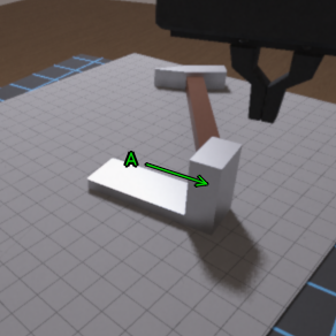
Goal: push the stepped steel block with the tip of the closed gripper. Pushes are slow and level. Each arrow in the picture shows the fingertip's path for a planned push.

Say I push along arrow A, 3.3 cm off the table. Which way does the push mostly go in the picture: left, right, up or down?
right

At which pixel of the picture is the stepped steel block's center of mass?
(182, 187)

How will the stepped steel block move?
It slides along with almost no turn.
